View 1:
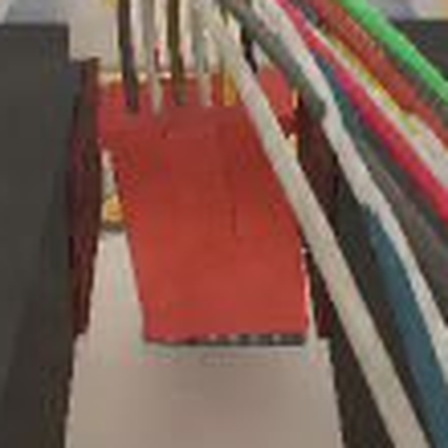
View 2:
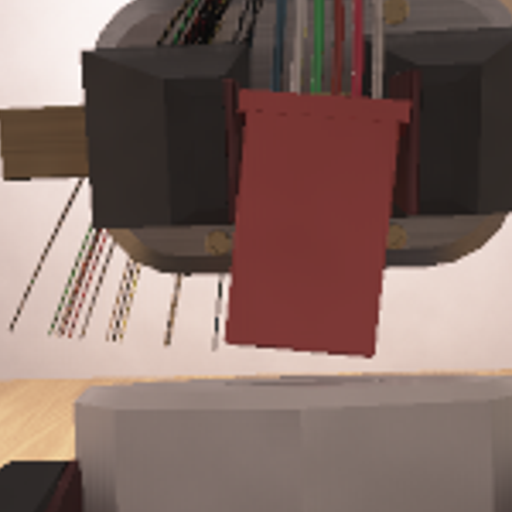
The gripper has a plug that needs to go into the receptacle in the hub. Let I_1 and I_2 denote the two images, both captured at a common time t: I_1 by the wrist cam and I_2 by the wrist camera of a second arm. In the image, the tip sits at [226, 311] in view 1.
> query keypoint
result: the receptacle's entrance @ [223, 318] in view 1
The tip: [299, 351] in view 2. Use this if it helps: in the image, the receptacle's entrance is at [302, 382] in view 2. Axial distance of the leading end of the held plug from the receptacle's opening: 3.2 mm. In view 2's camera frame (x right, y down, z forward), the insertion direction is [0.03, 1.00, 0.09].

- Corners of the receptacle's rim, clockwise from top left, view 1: [142, 291], [302, 293], [309, 347], [140, 344]
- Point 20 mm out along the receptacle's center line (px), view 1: [225, 152]
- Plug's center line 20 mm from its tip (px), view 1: [200, 142]
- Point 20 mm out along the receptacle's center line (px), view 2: [298, 179]
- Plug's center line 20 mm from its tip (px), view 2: [319, 151]
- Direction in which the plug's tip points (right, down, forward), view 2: [-0.09, 0.99, 0.09]
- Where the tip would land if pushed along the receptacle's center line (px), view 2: [299, 382]
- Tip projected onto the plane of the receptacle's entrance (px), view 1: [226, 336]
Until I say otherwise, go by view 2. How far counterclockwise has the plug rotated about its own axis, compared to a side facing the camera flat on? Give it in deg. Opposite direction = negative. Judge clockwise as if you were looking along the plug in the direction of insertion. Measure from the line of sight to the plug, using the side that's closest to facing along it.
-1.0
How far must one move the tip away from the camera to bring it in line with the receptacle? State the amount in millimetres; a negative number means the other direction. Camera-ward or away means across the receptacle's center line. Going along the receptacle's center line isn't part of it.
-2.4
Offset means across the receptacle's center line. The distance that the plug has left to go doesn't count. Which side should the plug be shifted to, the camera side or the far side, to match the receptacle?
The camera side, 2.4 mm.
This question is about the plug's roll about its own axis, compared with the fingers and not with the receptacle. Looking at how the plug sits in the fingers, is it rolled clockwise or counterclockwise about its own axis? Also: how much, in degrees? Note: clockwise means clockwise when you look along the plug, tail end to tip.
Clockwise, 1.5°
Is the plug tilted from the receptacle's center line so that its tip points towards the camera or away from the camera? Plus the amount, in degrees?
Towards, 0.8°
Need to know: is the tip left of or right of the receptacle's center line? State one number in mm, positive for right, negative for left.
-0.3
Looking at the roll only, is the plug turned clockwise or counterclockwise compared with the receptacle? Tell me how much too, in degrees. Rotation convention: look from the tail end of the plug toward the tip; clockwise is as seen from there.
Clockwise, 1.5°
